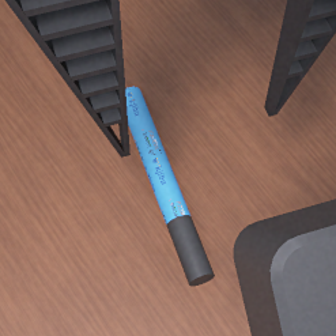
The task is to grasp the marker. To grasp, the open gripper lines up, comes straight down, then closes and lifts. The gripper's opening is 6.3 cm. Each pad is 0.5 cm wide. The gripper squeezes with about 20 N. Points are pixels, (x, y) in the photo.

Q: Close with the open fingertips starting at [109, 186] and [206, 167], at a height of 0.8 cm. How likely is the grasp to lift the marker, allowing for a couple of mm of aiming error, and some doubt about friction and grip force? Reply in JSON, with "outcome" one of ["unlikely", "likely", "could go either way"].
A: {"outcome": "likely"}
